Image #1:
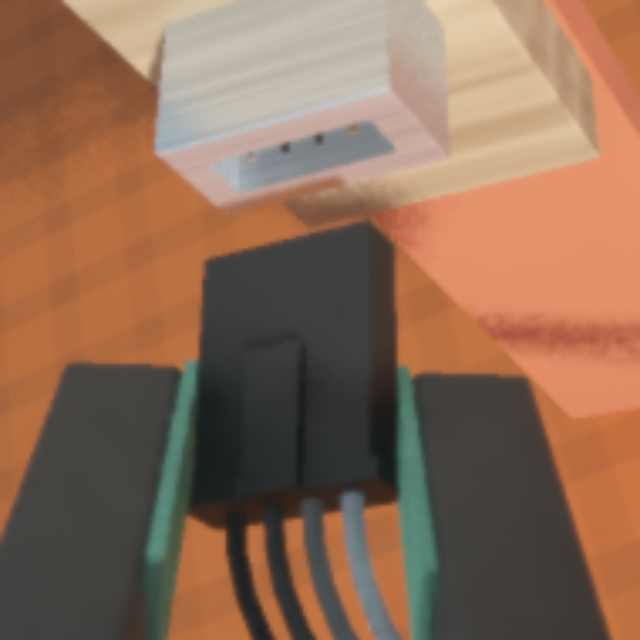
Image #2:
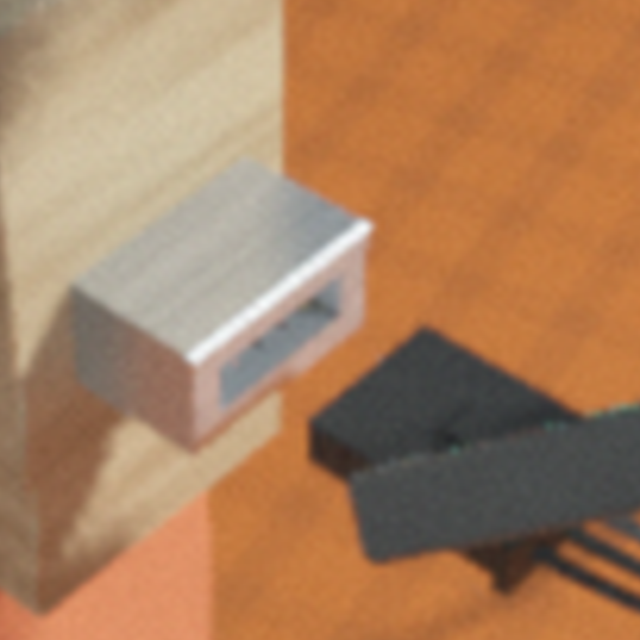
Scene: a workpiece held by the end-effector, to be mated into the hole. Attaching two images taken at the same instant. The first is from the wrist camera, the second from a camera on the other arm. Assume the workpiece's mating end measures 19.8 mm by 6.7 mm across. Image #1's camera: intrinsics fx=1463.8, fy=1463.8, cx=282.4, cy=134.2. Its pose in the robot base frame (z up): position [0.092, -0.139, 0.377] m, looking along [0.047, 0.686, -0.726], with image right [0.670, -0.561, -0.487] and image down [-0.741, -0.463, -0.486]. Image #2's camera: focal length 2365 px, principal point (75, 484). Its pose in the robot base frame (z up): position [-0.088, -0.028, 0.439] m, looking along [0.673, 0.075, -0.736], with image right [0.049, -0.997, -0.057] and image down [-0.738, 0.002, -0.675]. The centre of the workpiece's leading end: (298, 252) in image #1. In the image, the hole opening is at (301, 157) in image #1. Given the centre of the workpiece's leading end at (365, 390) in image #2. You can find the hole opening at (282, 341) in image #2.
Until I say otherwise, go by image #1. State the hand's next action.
It's lined up and straight, so slide it straight in.

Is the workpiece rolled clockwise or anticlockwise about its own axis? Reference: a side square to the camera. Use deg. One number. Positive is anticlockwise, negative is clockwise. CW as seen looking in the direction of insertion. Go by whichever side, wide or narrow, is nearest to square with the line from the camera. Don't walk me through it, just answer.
+29

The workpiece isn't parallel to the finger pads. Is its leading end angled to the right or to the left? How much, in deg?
0 deg

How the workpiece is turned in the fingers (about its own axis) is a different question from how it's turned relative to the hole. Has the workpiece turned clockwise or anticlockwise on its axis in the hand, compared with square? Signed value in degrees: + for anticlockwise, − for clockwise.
+29
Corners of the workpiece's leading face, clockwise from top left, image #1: (201, 258), (369, 217), (397, 245), (233, 284)
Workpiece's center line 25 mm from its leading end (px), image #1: (293, 482)
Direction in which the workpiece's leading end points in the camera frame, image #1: [0.03, -0.84, 0.54]
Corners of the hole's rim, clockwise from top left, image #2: (219, 366), (342, 271), (341, 317), (220, 412)
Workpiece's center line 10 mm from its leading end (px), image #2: (439, 434)
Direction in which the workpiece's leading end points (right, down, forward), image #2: [-0.71, -0.49, 0.50]
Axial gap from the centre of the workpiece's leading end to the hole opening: 12 mm
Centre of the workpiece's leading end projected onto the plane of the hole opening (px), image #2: (282, 340)
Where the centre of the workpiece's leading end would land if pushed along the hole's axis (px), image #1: (301, 157)
